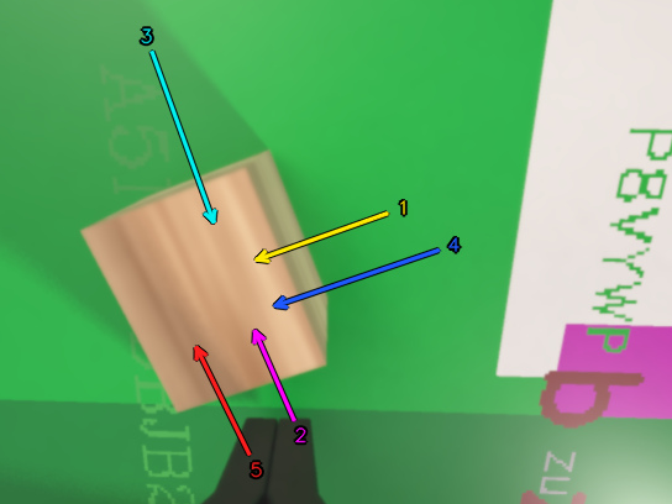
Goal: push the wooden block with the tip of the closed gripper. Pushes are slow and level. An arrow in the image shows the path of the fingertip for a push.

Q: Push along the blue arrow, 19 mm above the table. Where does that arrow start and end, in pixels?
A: From [438, 250] to [275, 305]

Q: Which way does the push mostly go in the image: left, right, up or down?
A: left

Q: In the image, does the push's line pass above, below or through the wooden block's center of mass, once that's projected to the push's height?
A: Below it

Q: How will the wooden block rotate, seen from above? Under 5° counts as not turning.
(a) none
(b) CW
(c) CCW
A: b
